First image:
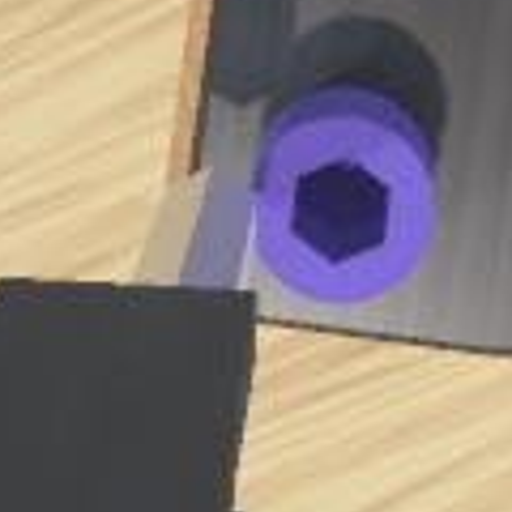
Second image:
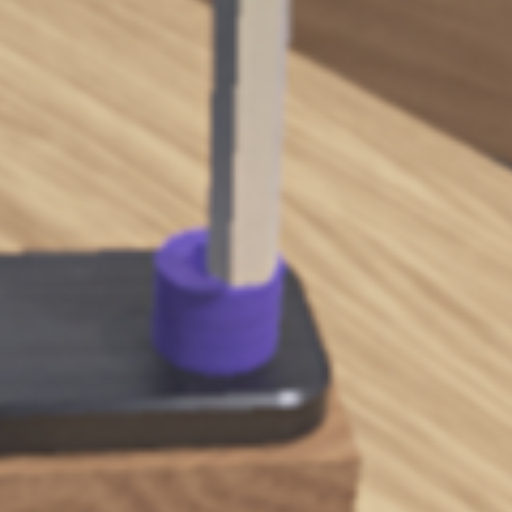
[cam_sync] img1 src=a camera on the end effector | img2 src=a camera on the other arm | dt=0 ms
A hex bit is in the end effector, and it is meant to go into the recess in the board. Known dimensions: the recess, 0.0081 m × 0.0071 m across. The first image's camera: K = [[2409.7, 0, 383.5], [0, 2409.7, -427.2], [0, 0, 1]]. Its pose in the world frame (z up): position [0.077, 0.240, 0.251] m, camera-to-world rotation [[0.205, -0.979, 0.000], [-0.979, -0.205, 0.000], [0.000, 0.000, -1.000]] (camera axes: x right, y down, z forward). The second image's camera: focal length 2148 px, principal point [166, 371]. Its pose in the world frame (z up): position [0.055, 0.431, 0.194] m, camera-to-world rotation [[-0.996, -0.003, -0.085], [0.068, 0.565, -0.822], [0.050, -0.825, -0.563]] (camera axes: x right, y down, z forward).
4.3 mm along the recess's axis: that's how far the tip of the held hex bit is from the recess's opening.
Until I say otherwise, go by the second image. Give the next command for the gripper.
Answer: Swing the hex bit's rear end 2° right, pivoting on its tip. Twist it 5° clockwise, as seen from its rear end. Move the hex bit 2.4 mm left and 9.0 mm away from the camera. Then guide it straight in.
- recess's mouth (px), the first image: [340, 210]
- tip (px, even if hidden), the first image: [210, 216]
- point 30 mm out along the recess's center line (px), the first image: [332, 340]
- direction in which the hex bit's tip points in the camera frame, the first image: [-0.01, 0.04, 1.00]
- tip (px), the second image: [241, 271]
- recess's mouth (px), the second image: [219, 260]
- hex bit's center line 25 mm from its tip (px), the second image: [248, 51]
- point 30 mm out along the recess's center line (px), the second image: [238, 4]
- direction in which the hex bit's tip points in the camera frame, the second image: [-0.01, 0.82, 0.57]
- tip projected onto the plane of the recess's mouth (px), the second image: [238, 306]
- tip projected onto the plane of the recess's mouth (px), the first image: [214, 200]
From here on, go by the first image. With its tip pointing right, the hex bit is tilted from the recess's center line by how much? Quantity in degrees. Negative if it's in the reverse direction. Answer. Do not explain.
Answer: 0
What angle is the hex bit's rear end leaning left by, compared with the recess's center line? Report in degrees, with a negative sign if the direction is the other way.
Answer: 0
